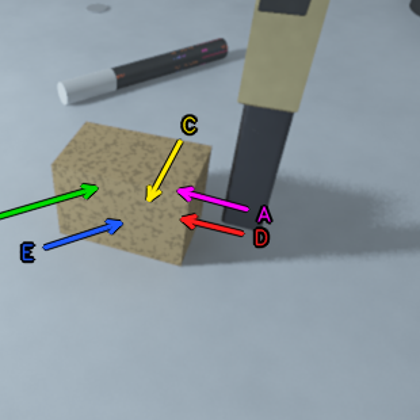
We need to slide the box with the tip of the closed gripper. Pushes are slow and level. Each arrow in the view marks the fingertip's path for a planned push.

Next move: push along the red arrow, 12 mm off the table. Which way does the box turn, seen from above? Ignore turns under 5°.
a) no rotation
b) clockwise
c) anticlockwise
a
